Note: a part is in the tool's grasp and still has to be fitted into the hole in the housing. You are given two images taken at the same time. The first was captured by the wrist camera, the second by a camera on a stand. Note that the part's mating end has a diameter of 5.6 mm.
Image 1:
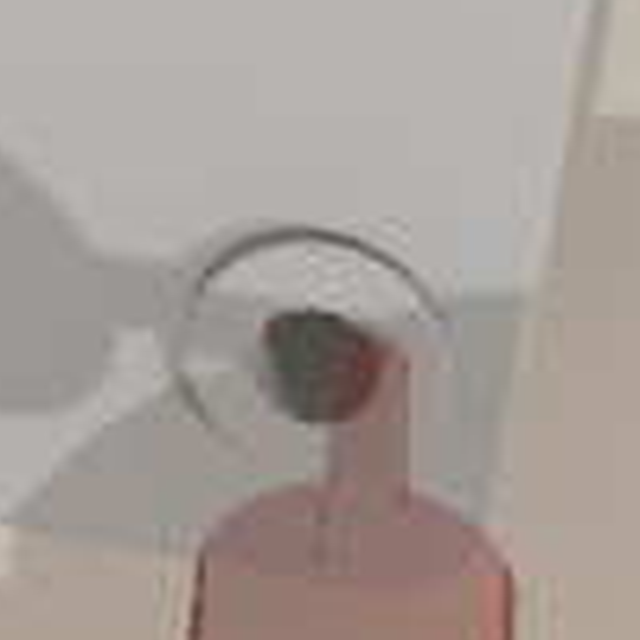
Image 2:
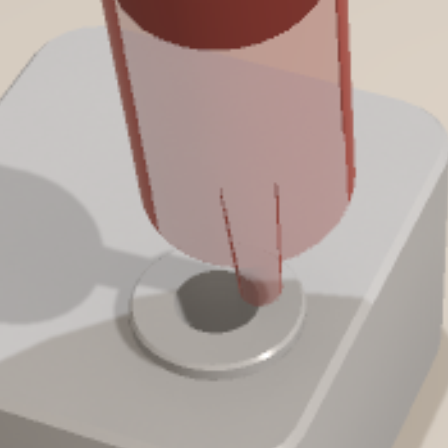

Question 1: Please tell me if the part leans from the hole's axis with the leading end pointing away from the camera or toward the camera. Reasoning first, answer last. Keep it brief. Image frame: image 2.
If it were straight, the part would be seen about 44° from end-on
It's seen about 31° from end-on
Its back end leans 44 - 31 = 13° toward the camera, so its leading end points away from the camera
Answer: Away
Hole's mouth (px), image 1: (315, 367)
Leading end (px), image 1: (375, 360)
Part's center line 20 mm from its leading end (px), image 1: (357, 588)
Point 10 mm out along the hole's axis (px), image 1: (300, 451)
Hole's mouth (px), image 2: (217, 301)
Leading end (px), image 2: (260, 287)
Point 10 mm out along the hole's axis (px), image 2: (212, 231)
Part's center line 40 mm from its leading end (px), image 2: (231, 47)
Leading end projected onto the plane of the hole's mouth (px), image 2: (261, 296)
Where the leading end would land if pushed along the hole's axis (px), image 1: (376, 349)
